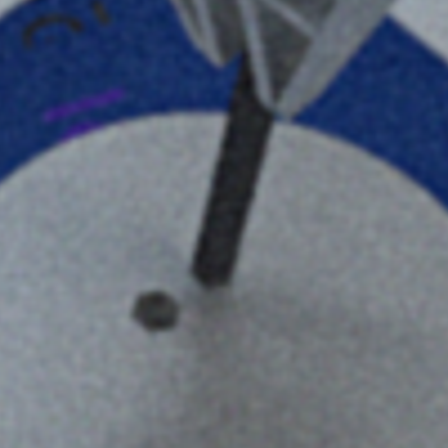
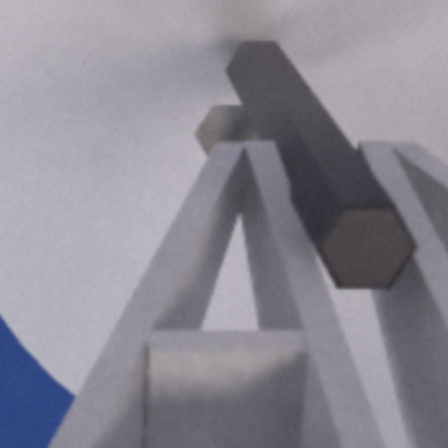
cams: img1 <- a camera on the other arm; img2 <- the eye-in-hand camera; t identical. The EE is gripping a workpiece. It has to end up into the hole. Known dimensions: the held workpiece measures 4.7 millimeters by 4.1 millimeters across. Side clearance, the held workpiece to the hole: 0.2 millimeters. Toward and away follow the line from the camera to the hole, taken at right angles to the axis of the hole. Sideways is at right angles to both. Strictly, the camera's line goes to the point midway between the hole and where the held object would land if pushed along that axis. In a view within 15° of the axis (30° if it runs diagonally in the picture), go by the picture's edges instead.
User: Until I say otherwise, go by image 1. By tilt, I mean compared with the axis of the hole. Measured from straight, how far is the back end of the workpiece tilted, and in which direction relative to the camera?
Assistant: 7°, away from the camera

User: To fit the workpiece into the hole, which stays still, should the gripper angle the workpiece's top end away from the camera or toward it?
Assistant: Angle the top end 7 degrees toward the camera.

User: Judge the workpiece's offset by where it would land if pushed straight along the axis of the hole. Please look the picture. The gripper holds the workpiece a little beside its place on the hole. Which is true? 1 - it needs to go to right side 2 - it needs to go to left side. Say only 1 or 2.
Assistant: 2

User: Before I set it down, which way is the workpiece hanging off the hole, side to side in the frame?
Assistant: Right

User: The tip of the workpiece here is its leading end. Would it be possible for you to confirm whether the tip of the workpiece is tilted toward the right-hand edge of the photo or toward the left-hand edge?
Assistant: It is tilted toward the left-hand edge.

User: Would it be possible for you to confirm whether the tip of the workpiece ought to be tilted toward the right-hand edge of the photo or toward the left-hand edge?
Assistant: It ought to be tilted toward the right-hand edge.

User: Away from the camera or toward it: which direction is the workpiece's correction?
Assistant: Toward the camera.

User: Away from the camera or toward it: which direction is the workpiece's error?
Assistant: Away from the camera.
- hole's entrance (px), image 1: (156, 311)
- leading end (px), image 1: (211, 272)
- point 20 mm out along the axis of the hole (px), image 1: (169, 198)
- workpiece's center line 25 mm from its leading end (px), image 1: (256, 98)
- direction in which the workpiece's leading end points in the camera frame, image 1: [-0.11, 0.63, 0.77]
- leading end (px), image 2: (258, 69)
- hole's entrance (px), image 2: (229, 134)
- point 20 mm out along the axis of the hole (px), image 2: (264, 241)
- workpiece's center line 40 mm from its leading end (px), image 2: (344, 211)
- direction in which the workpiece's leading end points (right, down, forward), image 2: [0.02, -0.26, 0.97]
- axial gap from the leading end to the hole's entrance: 3 mm
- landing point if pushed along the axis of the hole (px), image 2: (253, 58)
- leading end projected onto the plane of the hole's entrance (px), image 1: (209, 285)

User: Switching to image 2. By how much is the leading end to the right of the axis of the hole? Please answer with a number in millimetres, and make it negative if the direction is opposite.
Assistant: 3
